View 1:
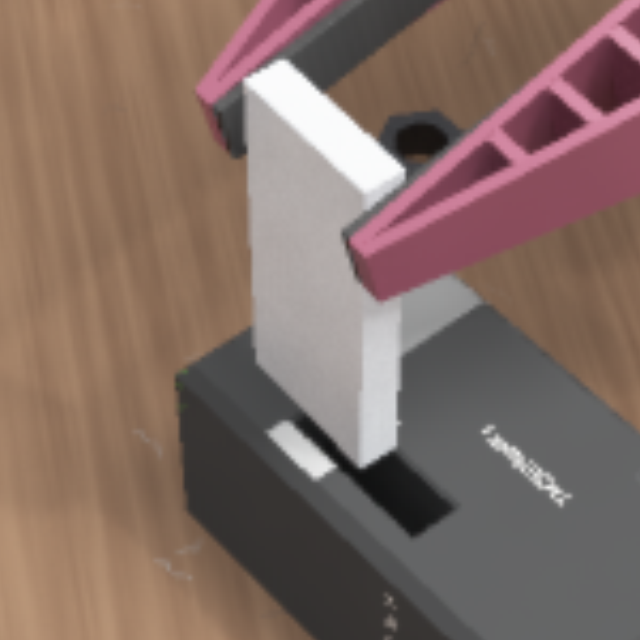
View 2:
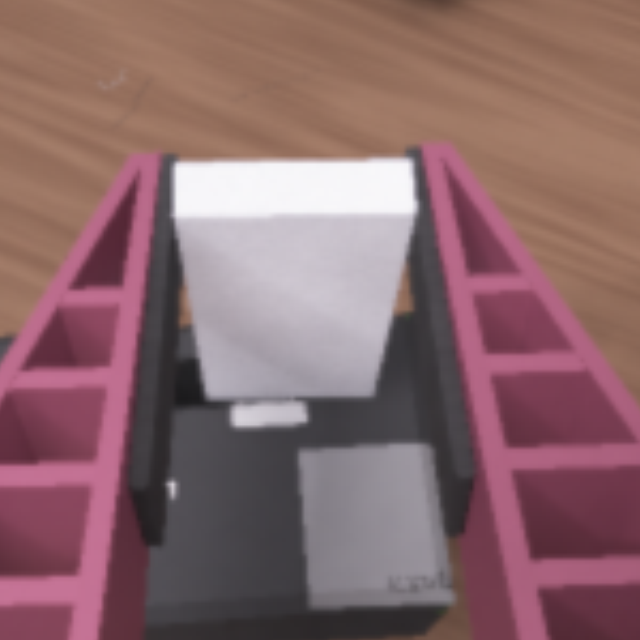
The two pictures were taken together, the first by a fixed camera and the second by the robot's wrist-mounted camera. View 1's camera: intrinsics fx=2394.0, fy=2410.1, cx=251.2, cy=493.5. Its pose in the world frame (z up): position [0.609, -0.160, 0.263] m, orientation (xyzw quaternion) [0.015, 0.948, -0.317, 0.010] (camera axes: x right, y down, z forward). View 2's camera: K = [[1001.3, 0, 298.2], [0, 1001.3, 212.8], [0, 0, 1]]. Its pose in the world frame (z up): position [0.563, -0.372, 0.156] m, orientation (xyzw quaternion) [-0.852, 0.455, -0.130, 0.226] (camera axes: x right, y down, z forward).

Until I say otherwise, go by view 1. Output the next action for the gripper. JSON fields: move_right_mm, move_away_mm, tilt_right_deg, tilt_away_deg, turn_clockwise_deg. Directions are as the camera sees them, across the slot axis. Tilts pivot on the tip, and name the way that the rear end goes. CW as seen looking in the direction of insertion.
{"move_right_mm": 5.9, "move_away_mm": -8.2, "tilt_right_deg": 0, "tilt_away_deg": 0, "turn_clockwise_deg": -3}
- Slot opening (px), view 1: (372, 463)
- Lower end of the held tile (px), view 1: (324, 404)
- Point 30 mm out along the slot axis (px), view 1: (375, 298)
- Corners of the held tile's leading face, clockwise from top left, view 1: (255, 361), (290, 341), (396, 447), (360, 469)
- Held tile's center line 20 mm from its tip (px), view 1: (324, 295)
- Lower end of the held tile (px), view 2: (289, 378)
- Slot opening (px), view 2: (212, 380)
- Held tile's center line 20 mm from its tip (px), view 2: (291, 314)
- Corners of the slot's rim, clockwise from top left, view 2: (126, 361), (296, 351), (300, 399), (125, 410)
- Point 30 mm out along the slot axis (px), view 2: (196, 278)
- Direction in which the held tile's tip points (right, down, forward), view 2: [-0.02, 0.50, 0.86]
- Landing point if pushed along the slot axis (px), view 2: (289, 381)
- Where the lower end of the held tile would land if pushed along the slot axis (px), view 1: (324, 410)
